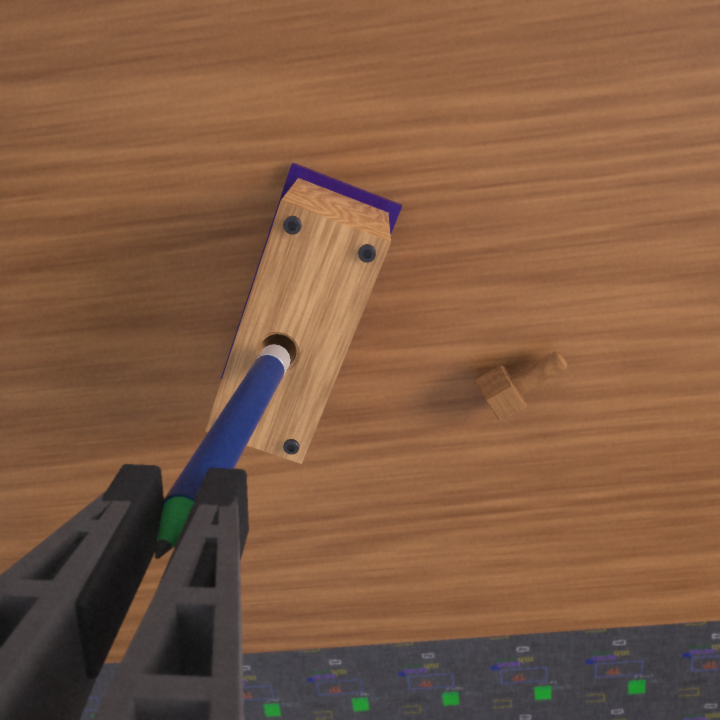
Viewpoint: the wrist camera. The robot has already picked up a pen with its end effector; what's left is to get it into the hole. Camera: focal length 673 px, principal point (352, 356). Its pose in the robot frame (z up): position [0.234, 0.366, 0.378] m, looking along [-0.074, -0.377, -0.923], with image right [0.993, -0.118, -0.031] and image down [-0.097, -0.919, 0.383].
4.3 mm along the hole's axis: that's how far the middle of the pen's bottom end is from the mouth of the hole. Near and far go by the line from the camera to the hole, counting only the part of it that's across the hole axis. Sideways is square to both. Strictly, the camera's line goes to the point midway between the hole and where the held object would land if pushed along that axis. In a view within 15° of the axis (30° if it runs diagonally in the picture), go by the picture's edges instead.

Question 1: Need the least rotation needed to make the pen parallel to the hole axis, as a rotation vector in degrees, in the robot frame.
[1, 5, 0]
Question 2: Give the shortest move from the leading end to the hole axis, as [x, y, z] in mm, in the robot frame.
[0.0, 0.0, 0.0]
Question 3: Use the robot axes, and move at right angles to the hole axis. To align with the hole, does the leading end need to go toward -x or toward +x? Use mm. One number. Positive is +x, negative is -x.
0.0
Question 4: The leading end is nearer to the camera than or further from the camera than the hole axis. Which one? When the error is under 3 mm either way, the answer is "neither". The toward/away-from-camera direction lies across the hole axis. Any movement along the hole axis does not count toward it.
neither
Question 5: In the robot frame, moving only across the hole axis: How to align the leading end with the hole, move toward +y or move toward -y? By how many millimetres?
0.0 mm
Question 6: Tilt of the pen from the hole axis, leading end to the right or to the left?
right
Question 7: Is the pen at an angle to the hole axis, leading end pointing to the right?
yes
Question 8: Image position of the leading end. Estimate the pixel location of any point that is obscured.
(275, 357)
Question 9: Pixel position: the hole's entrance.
(277, 352)
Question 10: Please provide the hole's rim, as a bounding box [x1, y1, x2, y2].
[259, 335, 296, 369]
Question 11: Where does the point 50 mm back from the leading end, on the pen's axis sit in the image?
(229, 435)
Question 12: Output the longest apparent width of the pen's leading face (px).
24 px
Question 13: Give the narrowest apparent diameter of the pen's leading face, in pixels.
22 px
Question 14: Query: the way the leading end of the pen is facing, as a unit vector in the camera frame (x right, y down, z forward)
[0.12, -0.38, 0.92]
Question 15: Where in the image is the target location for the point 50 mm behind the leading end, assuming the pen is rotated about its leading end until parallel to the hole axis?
(247, 436)
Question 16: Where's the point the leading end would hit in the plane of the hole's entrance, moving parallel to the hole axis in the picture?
(277, 352)
